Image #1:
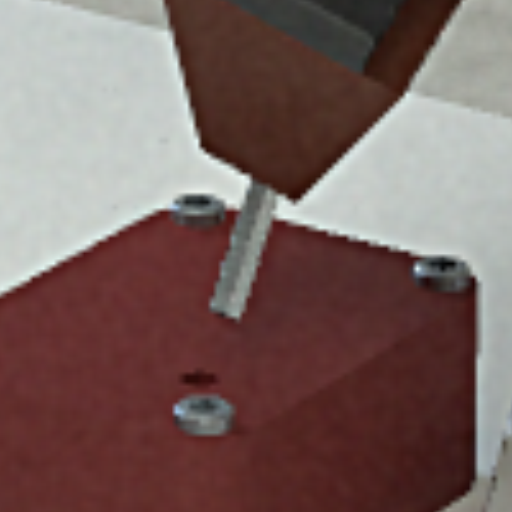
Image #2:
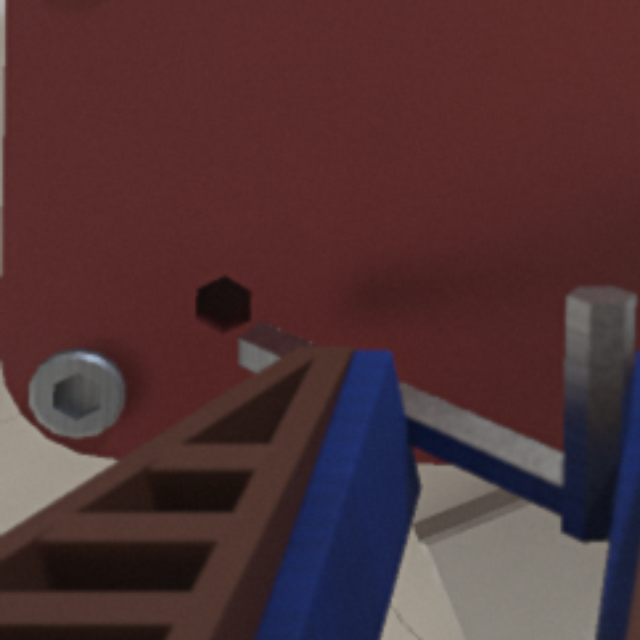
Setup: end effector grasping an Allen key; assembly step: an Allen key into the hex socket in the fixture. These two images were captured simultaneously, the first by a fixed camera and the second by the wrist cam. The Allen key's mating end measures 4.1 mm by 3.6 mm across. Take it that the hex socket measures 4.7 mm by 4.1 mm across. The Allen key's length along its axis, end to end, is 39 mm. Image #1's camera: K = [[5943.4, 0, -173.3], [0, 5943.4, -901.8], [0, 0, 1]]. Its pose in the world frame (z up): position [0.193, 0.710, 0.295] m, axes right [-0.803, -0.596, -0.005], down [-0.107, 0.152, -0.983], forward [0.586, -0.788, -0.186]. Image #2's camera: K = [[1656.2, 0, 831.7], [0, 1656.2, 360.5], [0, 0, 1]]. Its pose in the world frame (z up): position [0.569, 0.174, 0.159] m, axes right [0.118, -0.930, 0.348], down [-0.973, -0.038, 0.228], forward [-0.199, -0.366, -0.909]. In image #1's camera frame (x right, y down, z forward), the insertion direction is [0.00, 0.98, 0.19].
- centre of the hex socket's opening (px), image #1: (199, 379)
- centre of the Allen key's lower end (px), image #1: (223, 316)
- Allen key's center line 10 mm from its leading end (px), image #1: (250, 232)
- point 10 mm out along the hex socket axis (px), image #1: (200, 296)
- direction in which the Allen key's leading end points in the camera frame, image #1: [-0.33, 0.92, -0.21]
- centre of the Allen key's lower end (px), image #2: (259, 346)
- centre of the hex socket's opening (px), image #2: (223, 304)
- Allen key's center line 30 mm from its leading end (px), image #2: (518, 464)
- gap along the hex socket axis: 7.2 mm
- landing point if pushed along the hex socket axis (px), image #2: (255, 326)
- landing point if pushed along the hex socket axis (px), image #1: (222, 375)

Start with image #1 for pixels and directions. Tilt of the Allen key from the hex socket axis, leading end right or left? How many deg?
left, 18 degrees

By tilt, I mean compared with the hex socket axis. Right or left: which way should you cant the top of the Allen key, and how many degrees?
Left, 18 degrees

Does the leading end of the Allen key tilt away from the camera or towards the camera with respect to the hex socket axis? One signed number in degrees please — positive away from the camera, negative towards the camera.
-25

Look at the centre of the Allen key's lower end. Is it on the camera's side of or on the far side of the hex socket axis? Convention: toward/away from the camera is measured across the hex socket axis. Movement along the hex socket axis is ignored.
far side

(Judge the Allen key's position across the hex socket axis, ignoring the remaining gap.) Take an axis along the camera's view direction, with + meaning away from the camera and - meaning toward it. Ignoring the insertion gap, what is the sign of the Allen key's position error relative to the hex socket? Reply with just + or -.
+

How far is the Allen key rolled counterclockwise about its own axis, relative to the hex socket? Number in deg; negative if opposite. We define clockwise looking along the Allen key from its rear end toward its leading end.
6

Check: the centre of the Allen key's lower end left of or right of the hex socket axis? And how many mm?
right, 2.6 mm

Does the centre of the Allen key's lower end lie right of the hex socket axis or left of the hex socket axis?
right

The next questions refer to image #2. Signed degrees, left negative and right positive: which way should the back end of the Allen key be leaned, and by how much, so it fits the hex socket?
-29°

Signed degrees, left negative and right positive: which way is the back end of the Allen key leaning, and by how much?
+29°
